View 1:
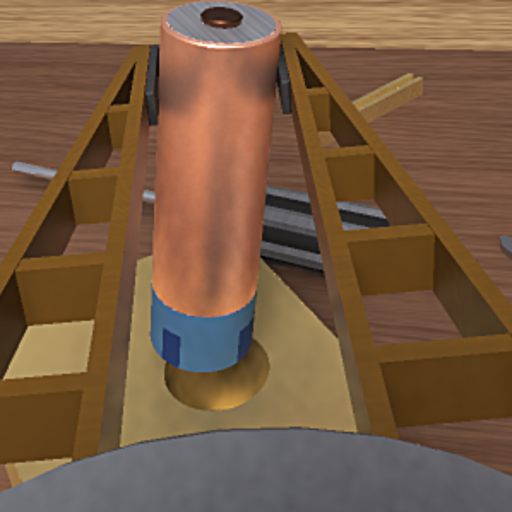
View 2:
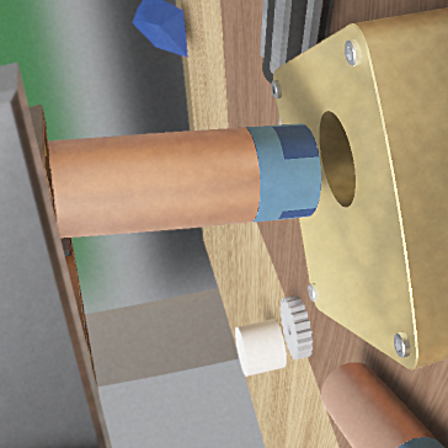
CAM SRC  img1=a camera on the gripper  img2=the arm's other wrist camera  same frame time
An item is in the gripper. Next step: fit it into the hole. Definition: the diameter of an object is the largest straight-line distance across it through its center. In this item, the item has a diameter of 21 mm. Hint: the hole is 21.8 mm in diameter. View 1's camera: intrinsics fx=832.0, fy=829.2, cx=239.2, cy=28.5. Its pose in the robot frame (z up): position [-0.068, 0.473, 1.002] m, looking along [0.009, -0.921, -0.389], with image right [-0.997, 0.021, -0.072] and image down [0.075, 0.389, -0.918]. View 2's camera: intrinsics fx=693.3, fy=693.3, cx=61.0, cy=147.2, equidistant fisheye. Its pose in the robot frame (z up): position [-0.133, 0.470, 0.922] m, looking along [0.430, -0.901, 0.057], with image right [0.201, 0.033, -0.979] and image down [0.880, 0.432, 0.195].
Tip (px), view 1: [201, 334]
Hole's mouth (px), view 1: [216, 367]
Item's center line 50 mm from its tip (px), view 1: [215, 122]
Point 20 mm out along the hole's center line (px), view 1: [208, 290]
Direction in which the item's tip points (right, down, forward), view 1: [-0.07, 0.92, 0.39]
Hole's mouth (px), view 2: [336, 159]
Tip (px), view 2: [305, 170]
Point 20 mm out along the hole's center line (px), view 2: [251, 177]
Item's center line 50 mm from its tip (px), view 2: [83, 187]
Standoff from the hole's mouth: 0.7 cm
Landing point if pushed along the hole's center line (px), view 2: [332, 164]
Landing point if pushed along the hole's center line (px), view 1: [204, 359]

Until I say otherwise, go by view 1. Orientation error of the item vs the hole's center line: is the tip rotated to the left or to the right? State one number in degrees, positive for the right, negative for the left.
-8

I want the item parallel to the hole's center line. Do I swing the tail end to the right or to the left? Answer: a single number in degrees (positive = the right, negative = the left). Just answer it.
-8

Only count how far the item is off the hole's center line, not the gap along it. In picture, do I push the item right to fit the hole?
Yes

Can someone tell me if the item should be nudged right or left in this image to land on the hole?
It should be nudged right.

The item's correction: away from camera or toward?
Toward the camera.

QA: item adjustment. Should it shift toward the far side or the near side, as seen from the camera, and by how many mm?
Near side, 3 mm

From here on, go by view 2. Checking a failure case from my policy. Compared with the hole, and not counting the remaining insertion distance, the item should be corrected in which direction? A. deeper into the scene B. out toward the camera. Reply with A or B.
B

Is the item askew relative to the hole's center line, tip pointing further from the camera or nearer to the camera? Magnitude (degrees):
Further, 4°
